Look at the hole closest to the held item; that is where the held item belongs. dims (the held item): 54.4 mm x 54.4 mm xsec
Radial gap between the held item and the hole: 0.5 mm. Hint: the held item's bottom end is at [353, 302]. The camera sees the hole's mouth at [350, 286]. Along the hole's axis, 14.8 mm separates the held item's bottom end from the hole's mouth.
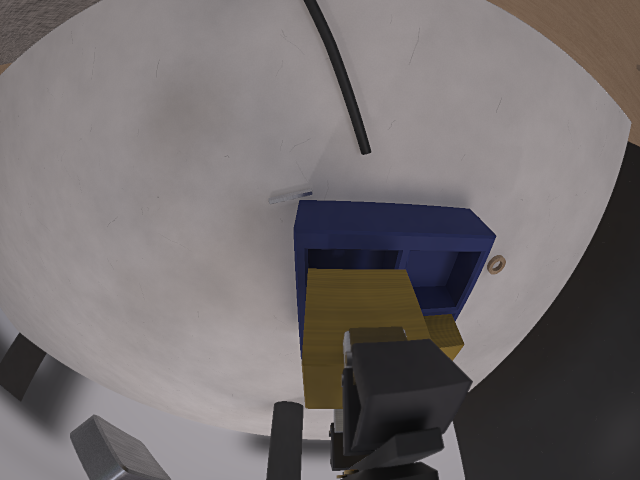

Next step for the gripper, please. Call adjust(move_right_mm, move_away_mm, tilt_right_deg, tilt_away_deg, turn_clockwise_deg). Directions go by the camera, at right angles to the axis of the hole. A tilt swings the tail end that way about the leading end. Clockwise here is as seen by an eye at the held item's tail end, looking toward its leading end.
adjust(-0.4, -0.1, 0, 0, 0)
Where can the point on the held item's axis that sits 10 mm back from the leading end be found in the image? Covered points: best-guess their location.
[354, 315]
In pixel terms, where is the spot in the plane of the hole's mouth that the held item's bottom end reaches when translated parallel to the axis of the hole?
[351, 286]
